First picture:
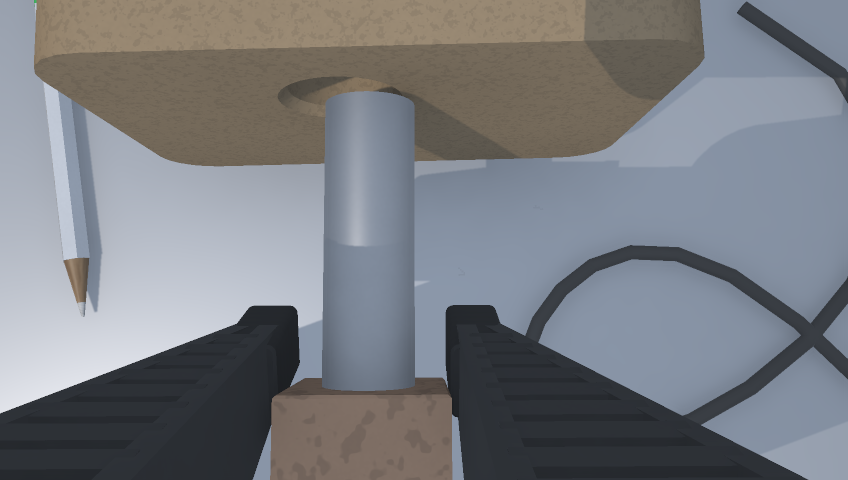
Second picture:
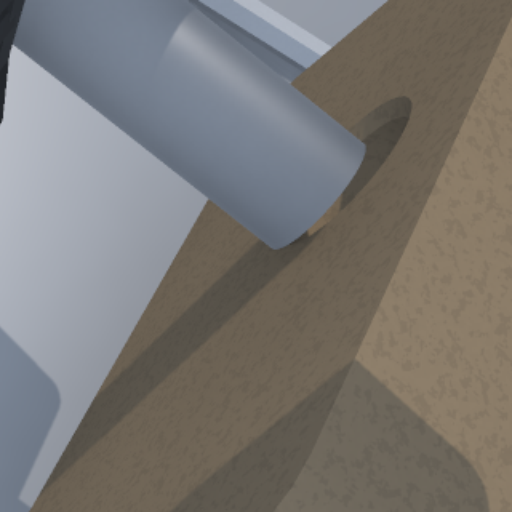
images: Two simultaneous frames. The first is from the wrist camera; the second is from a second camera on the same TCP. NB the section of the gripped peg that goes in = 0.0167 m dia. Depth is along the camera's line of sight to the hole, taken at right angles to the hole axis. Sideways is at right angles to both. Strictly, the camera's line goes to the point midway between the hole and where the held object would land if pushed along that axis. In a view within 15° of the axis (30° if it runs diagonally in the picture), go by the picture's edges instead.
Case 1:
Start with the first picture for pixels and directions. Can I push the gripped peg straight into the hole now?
No. Shift the gripped peg 5.4 mm left. Then guide it straight in.
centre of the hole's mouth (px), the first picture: (341, 99)
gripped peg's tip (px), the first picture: (370, 105)
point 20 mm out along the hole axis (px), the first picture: (342, 203)
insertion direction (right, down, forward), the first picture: [-0.03, -0.99, 0.12]
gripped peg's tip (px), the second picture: (316, 196)
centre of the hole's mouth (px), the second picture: (341, 171)
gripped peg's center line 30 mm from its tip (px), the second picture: (131, 49)
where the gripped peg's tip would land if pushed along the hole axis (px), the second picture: (324, 202)
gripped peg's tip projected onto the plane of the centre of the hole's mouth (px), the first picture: (370, 98)
